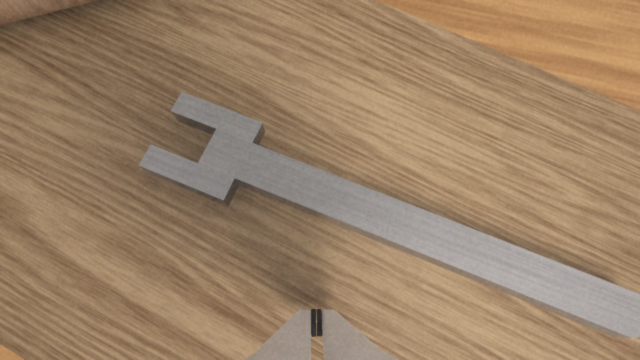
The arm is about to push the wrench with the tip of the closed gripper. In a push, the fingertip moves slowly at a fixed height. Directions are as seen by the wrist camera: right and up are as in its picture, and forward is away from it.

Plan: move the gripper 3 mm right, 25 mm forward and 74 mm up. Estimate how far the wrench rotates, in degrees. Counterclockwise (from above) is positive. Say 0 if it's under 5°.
-19

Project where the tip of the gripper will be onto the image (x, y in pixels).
(323, 123)

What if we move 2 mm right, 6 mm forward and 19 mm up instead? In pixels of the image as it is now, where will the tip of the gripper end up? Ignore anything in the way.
(321, 260)

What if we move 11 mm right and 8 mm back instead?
(346, 321)
